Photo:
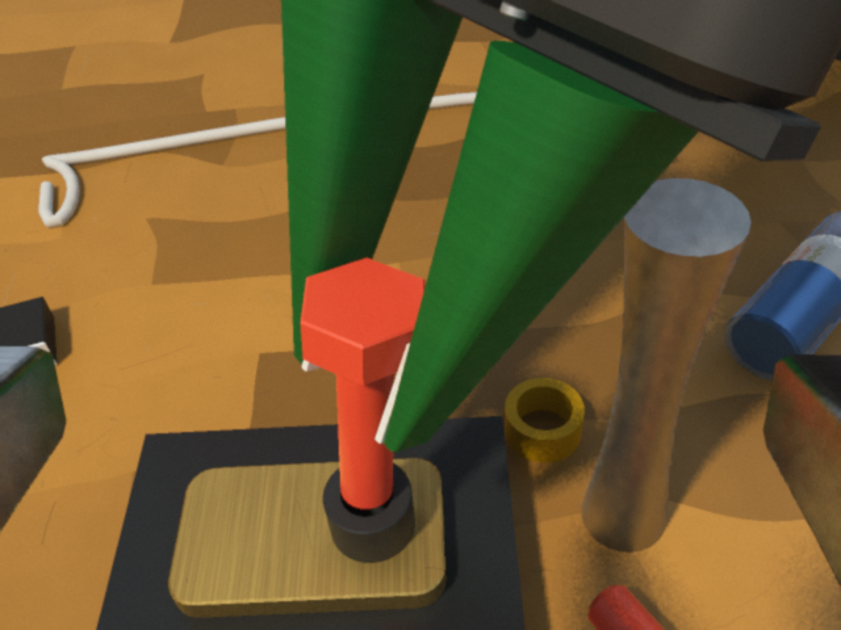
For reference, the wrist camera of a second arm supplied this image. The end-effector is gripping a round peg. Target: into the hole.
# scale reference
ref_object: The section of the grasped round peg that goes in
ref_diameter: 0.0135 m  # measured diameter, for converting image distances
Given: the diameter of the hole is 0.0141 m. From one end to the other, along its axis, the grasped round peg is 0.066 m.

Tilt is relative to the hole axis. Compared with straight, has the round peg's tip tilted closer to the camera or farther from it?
Closer to the camera.
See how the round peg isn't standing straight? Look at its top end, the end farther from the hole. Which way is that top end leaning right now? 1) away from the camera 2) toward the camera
1
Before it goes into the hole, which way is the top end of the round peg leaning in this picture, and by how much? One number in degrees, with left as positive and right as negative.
-6.3°
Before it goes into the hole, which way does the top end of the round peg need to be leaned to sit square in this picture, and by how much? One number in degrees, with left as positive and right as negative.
6.3°
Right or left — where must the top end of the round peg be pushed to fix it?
It must be pushed to the left.
